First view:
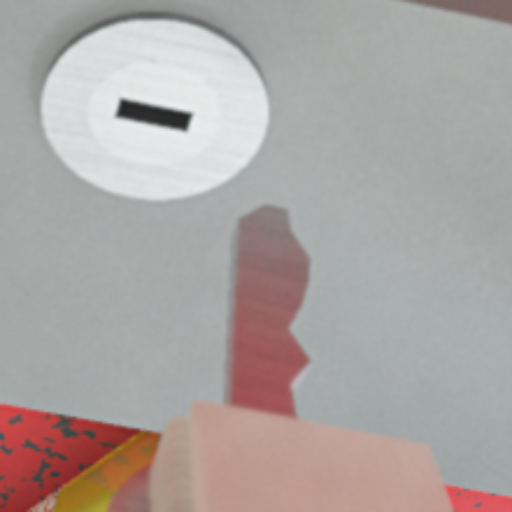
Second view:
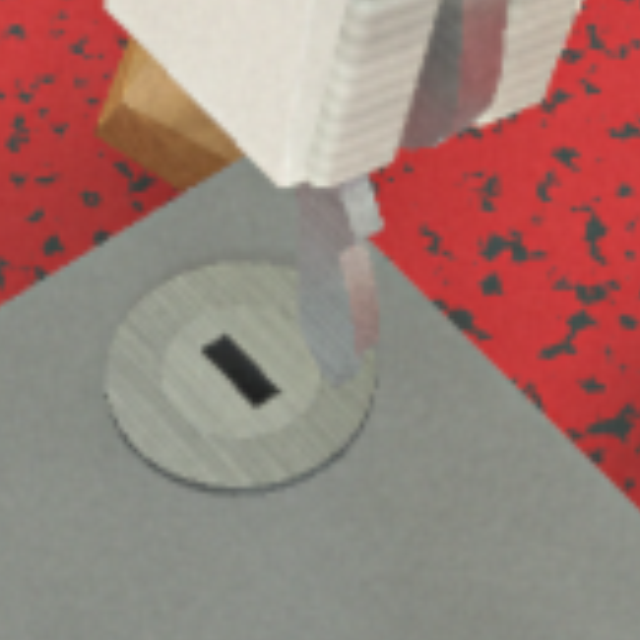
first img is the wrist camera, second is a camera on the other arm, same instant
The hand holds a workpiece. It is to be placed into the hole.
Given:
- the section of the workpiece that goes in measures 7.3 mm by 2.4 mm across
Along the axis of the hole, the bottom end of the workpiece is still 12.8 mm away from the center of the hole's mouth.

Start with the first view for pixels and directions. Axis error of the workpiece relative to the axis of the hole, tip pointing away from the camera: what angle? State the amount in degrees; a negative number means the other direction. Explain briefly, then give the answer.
If it were straight, the workpiece would be seen about 43° from end-on
It's seen about 40° from end-on
Its tail end leans 43 - 40 = 3° toward the camera, so its tip points away from the camera
=> 3
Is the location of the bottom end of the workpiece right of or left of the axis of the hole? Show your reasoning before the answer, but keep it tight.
Tip at [272, 215], hole at [154, 114]
Gap along the axis ≈ 12.8 mm
Pushed straight in, it lands at [271, 128]
Its miss has a component of 118.0 px right
Scale that way ≈ 9.95 px/mm
Offset = 118.0 / 9.95 = 11.9 mm
=> right
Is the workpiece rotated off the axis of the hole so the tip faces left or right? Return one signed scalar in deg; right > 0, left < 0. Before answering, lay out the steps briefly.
Tip at [272, 215]
20 mm back along its center line: [269, 366]
If it were straight, that would be at [275, 374]
The difference has a component of 5.9 px left
At about 11.67 px/mm, that's 5.9 / 11.67 = 0.5 mm
Its tail end leans asin(0.5 / 20) = 1° that way, so its tip points right
=> 1
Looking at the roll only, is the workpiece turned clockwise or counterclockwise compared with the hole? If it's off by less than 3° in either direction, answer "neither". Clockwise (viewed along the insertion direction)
neither
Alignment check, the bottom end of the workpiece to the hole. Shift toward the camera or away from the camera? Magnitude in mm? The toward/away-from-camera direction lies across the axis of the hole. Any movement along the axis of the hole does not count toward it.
1.7 mm toward
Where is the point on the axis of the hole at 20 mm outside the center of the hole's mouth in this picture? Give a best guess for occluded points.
[144, 254]
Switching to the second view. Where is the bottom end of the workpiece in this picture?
[339, 371]
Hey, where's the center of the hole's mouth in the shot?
[240, 371]
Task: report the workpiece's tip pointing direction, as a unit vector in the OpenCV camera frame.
[-0.04, 0.56, 0.83]
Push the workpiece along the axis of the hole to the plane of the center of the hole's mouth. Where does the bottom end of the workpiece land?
[340, 456]
